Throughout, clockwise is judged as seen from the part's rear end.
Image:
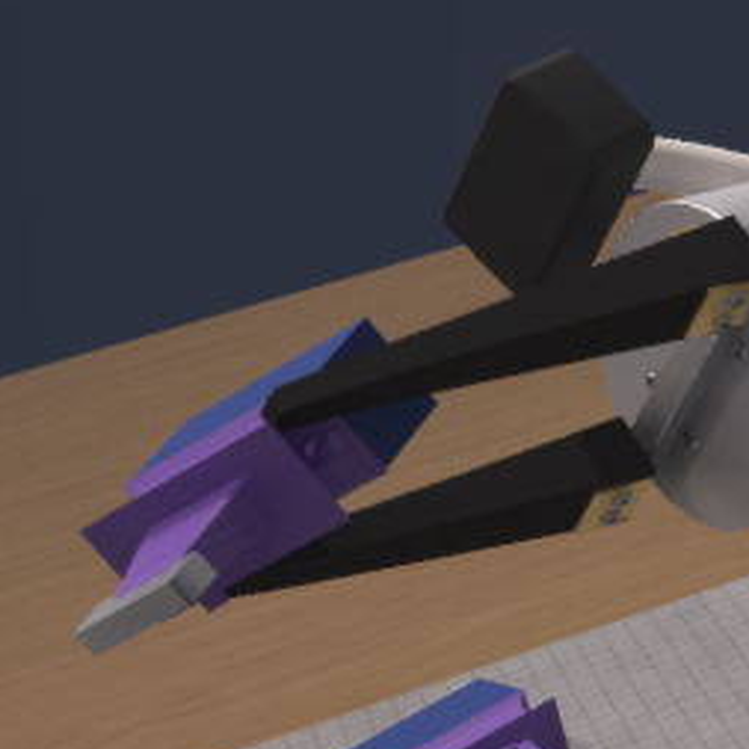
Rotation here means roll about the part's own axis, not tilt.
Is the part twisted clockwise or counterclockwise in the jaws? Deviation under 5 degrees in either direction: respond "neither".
counterclockwise
